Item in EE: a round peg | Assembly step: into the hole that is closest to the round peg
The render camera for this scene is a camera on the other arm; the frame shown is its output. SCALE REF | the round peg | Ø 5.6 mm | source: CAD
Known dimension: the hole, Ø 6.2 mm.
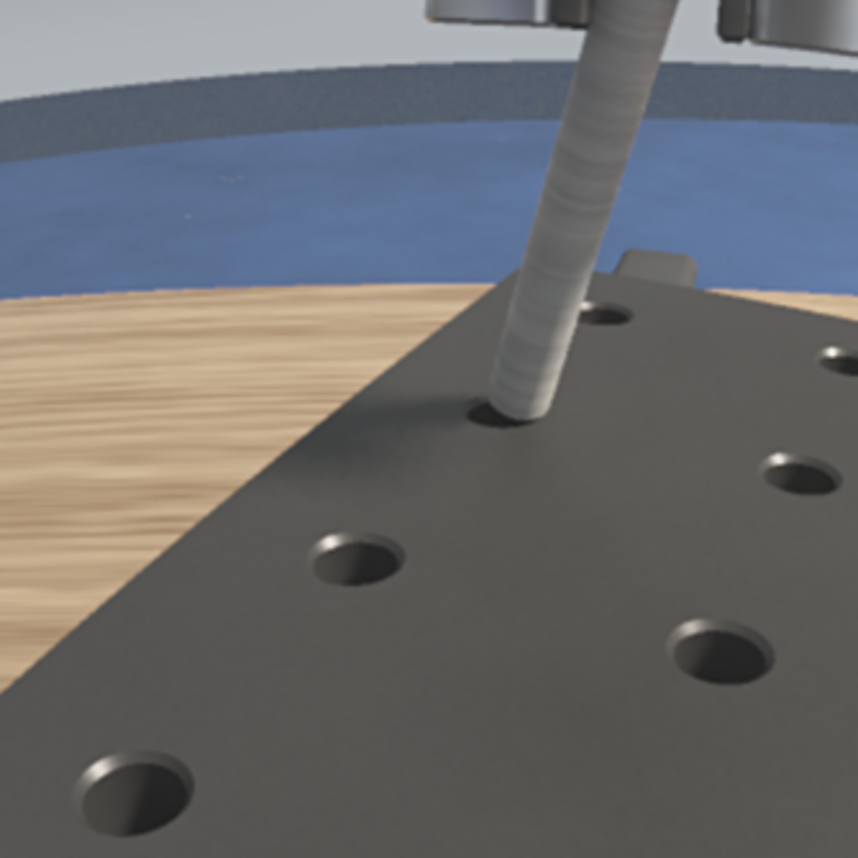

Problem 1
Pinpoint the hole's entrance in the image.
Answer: (502, 410)
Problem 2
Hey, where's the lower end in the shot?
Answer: (518, 397)
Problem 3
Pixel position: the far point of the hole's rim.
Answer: (502, 395)
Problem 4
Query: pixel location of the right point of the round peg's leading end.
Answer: (549, 402)
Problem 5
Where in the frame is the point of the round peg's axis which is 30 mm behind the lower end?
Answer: (604, 109)
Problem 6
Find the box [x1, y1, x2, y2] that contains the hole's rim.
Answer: [467, 395, 536, 425]
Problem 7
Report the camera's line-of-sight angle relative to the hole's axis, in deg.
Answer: 64°
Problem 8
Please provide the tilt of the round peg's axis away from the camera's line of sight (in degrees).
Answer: 48°
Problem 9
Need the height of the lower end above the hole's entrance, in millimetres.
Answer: 1.1 mm
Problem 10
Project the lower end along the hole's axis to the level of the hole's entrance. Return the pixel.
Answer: (518, 408)
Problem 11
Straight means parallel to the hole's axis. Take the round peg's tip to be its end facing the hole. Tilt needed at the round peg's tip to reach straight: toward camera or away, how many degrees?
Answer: Toward, 18°
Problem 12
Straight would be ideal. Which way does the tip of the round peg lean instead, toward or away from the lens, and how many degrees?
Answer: Away from the lens, 18°
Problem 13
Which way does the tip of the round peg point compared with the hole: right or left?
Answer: Left
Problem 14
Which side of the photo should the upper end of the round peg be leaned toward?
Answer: The left.
